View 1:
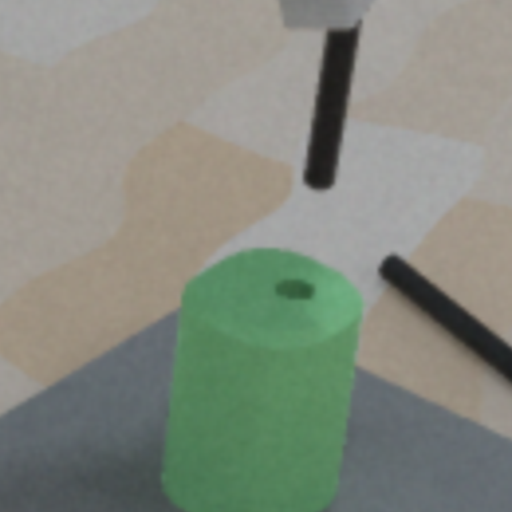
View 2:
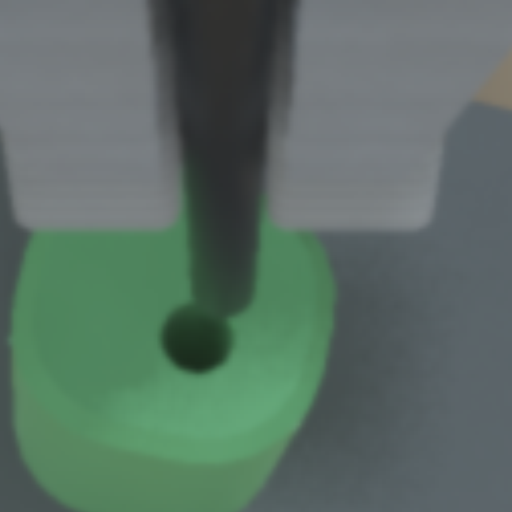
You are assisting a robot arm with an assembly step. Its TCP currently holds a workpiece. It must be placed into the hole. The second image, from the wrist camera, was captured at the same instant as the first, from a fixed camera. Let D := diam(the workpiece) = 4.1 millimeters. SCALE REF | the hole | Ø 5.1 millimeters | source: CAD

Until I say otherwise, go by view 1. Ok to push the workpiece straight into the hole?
Not yet. Tilt the workpiece's upper end 6.3 degrees farther from the camera, pivoting on its tip. Move the workpiece 1.1 mm left. Then guide it straight in.
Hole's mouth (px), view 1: [295, 289]
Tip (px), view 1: [318, 184]
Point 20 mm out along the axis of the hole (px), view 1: [313, 149]
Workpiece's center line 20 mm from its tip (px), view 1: [340, 48]
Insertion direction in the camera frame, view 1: [-0.08, 0.79, 0.61]
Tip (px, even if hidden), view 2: [223, 288]
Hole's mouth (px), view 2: [197, 337]
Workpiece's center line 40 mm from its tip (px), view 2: [223, 62]
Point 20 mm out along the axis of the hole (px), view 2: [225, 247]
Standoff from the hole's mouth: 15.3 mm
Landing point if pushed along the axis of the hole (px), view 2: [202, 352]
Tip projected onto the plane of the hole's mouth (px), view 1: [304, 290]
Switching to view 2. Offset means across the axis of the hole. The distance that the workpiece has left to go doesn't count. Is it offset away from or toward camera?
Toward
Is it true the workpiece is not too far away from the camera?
Yes
